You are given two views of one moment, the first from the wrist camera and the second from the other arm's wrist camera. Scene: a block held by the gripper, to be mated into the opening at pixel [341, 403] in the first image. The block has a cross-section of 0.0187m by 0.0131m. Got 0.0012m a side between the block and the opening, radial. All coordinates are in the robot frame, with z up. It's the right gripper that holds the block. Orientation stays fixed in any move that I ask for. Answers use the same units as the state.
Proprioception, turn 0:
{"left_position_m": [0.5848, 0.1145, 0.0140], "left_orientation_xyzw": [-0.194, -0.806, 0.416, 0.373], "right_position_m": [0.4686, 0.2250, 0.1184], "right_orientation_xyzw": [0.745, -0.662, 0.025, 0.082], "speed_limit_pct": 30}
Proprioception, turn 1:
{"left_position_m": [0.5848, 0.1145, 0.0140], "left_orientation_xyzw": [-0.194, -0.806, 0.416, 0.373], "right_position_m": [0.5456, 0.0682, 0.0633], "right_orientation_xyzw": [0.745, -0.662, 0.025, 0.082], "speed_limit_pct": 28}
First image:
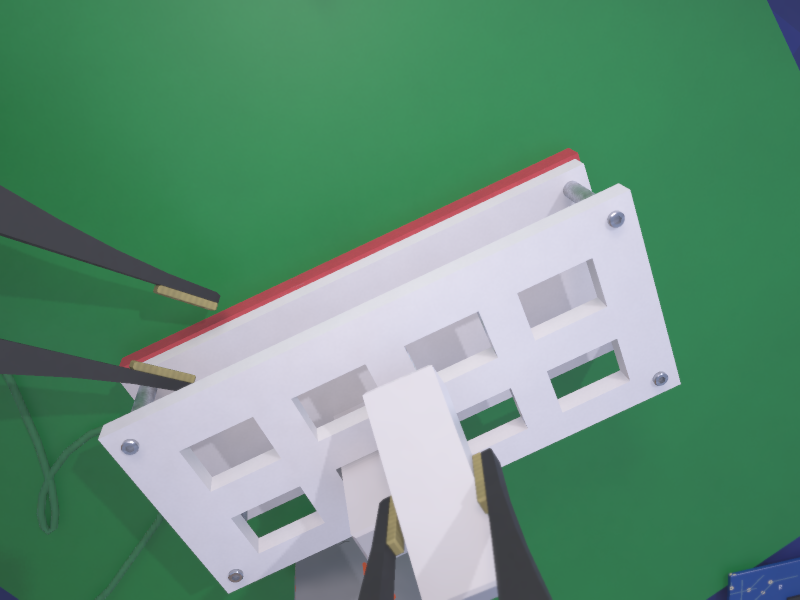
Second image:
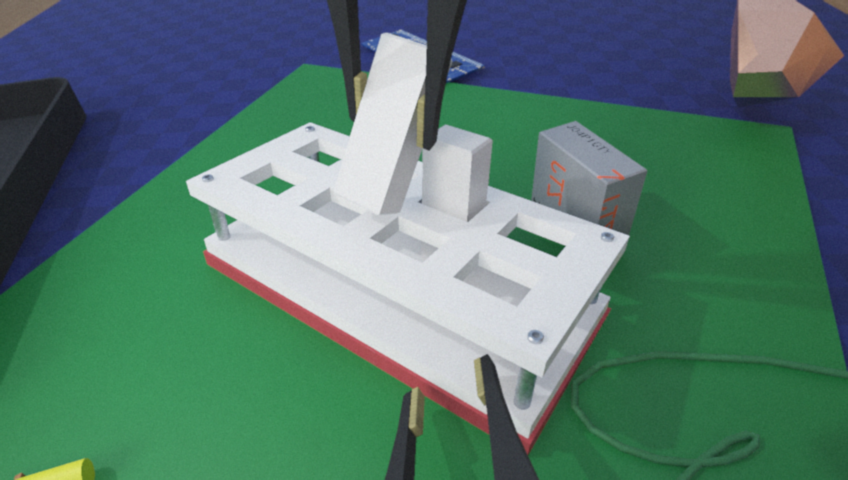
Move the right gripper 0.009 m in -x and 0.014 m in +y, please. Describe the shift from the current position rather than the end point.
[-0.0090, 0.0140, 0.0000]
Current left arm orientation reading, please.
[-0.194, -0.806, 0.416, 0.373]
